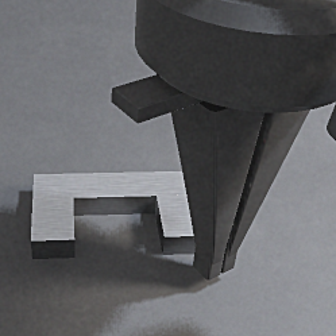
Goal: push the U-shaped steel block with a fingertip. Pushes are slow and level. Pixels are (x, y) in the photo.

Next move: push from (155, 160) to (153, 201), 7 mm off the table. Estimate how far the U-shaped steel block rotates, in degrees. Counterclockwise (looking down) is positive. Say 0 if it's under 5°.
-25
